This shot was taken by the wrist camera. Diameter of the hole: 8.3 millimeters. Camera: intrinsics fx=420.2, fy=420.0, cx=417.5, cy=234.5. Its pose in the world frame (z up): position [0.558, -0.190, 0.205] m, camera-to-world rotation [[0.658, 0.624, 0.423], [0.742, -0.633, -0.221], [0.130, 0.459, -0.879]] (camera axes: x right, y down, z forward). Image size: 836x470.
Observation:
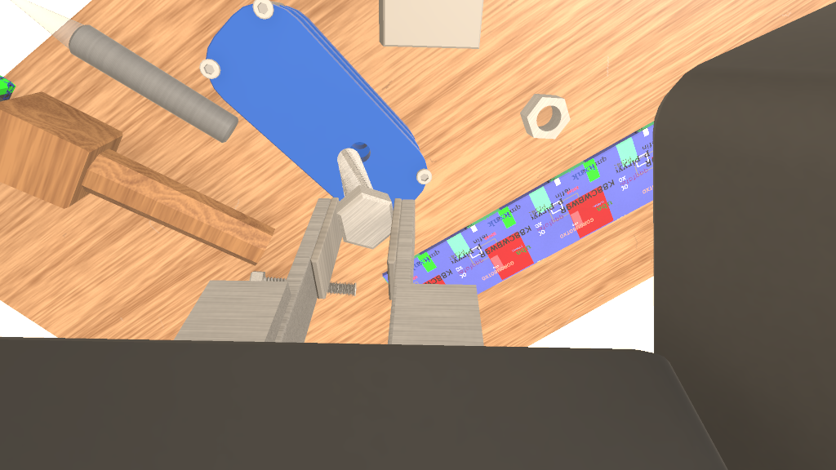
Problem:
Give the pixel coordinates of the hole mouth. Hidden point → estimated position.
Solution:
(359, 152)
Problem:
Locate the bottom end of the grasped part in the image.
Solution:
(348, 159)
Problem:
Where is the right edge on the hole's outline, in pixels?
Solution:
(370, 152)
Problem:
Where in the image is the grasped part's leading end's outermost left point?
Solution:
(337, 158)
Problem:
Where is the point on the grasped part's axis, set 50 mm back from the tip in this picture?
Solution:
(364, 213)
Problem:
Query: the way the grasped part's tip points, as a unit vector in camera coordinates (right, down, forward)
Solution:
[-0.22, -0.42, 0.88]
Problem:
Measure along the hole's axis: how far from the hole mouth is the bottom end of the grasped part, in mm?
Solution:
21.3 mm
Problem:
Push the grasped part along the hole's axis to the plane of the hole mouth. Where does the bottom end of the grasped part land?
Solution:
(349, 142)
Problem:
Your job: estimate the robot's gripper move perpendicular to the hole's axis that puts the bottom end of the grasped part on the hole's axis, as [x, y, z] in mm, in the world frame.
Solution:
[5.5, 0.1, 0.0]
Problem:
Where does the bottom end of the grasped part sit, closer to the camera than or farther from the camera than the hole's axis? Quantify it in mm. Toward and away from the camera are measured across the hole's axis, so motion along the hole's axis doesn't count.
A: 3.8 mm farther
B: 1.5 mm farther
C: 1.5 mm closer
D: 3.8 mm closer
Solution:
D
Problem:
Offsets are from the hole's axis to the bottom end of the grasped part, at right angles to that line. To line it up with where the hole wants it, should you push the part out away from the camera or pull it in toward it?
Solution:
Push out
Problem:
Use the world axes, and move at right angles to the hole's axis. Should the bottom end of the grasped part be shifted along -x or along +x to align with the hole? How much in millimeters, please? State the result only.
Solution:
+x, 5.5 mm
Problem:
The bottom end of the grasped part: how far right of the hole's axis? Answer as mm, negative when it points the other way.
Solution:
-4.0
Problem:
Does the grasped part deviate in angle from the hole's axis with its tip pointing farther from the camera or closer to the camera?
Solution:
Farther
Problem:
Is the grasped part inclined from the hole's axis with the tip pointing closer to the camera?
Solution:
No
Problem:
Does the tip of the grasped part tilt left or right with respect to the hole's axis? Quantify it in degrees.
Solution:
Left, 5°
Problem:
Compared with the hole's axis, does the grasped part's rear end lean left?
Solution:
No
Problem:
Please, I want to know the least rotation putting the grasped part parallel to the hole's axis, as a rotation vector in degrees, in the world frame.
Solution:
[5, -2, 0]
